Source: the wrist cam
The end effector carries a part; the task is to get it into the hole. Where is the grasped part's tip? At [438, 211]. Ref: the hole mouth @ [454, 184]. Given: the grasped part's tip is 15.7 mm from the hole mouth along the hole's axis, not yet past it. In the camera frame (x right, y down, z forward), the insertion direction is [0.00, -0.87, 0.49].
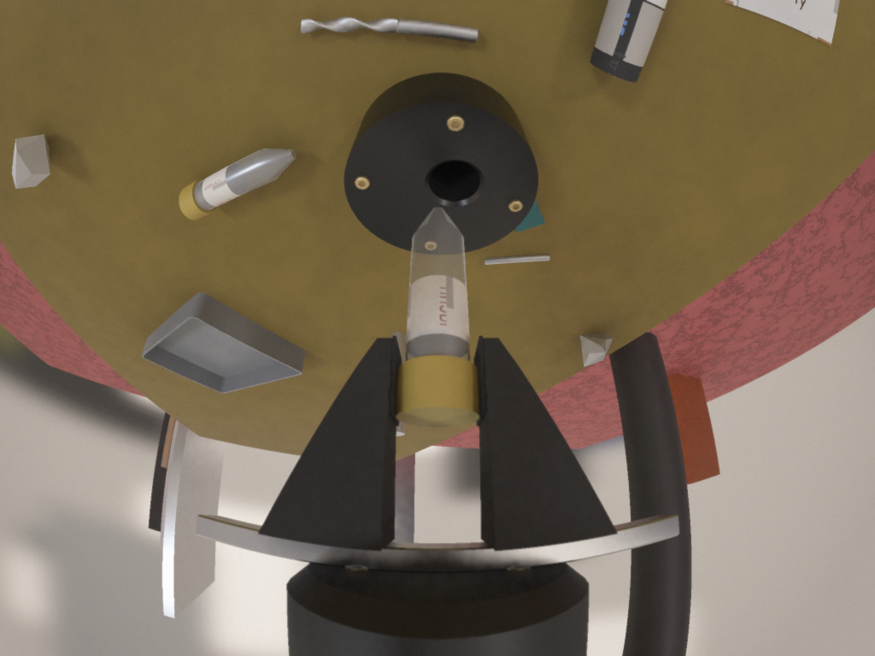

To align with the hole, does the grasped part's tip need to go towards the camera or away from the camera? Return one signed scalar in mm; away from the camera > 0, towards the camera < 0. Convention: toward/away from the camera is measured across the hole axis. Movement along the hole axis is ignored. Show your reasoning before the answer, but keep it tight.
Leading end at [438, 211], hole at [454, 184]
Gap along the axis ≈ 15.7 mm
Pushed straight in, it lands at [437, 186]
Its miss has a component of 1.9 px away from the camera
Scale that way ≈ 1.93 px/mm
Offset = 1.9 / 1.93 = 1.0 mm
Answer: -1.0

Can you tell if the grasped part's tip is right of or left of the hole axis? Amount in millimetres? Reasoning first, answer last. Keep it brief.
Leading end at [438, 211], hole at [454, 184]
Gap along the axis ≈ 15.7 mm
Pushed straight in, it lands at [437, 186]
Its miss has a component of 16.7 px left
Scale that way ≈ 2.48 px/mm
Offset = 16.7 / 2.48 = 6.7 mm
Answer: 6.7 mm left
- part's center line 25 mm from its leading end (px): [437, 261]
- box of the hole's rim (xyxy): [428, 163, 480, 203]
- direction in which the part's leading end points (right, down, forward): [0.00, -0.87, 0.49]
